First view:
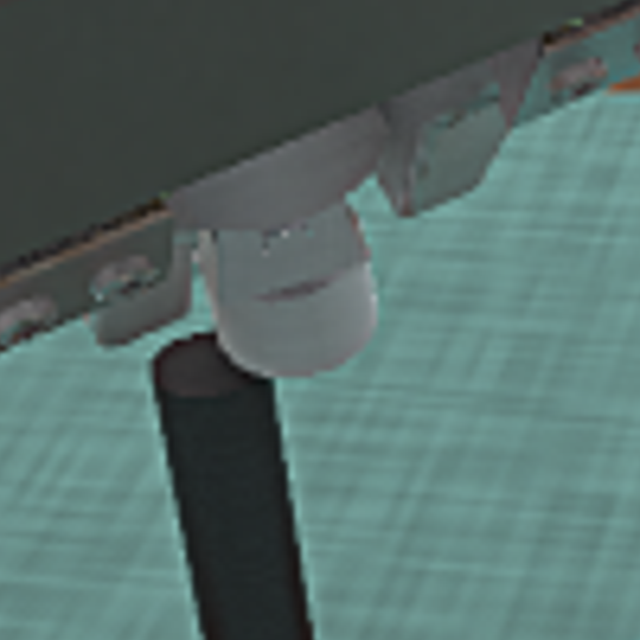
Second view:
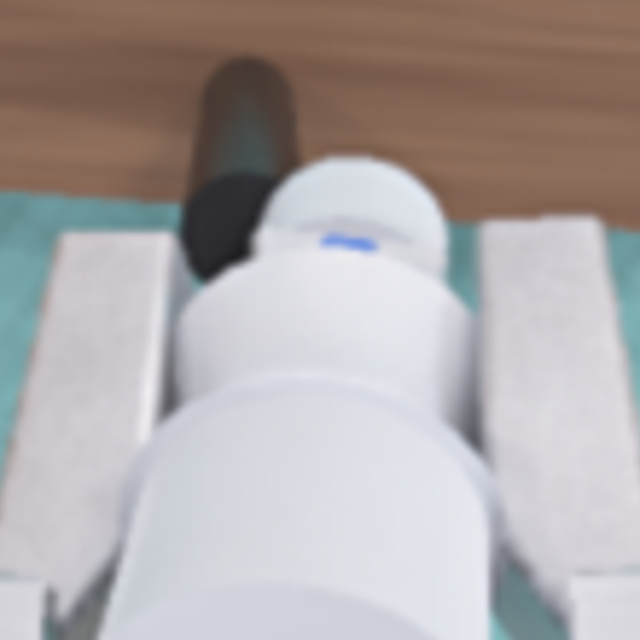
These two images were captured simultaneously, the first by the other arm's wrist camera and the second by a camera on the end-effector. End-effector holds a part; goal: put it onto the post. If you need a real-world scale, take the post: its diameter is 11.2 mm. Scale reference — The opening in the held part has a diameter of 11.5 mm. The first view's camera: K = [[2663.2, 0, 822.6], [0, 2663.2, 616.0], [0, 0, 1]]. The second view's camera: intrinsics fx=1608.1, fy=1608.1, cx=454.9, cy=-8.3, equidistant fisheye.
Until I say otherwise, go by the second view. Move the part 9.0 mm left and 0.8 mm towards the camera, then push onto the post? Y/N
No. Tilt the part's tail end 8° right and 12° towards the camera, pivoting on its leading end. Then make that move, and guide it straight on.
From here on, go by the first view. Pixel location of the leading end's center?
x=298, y=320
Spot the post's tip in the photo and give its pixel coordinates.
x=209, y=363
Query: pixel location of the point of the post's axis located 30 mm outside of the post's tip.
x=158, y=75
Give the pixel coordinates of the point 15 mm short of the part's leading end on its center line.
x=270, y=207
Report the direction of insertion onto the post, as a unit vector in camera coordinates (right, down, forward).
[0.00, 0.77, 0.63]
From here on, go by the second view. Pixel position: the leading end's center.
x=354, y=241
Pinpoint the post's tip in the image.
x=244, y=236
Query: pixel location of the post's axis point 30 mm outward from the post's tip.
x=242, y=355
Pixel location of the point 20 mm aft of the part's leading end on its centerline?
x=335, y=369
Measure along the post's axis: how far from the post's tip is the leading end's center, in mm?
1.9 mm
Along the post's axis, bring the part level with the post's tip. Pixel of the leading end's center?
x=352, y=235
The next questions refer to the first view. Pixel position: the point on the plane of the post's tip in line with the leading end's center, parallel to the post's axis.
x=300, y=337
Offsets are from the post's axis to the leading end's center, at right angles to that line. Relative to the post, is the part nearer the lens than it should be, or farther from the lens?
Farther
